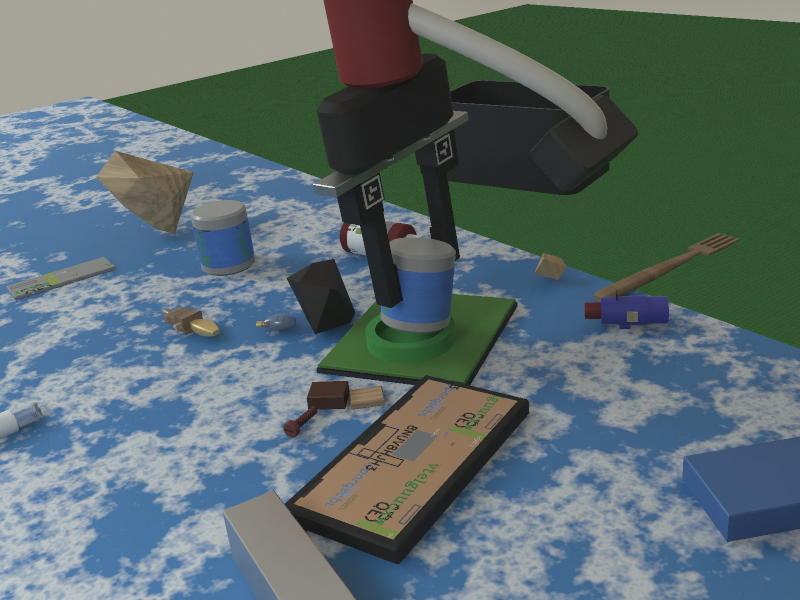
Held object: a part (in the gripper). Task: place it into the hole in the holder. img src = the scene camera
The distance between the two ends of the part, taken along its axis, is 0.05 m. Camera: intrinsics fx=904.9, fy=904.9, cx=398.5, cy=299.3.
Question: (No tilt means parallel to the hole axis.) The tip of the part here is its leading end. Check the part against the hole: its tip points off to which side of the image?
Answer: Left
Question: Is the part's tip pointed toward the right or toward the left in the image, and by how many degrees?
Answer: Toward the left, 9.4°
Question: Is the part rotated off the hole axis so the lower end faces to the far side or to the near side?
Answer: Near side
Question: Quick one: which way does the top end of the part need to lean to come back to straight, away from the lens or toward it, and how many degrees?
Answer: Toward the lens, 5.9°
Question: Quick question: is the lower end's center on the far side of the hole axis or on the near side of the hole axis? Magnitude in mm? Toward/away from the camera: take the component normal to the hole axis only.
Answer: 3.3 mm to the near side
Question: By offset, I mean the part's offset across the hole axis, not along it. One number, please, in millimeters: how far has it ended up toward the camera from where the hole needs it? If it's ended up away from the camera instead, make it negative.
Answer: +3.3 mm
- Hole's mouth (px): (409, 326)
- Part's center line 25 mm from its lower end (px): (417, 284)
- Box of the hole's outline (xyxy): [375, 310, 444, 343]
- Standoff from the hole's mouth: 4.5 mm
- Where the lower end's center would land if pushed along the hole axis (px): (415, 328)
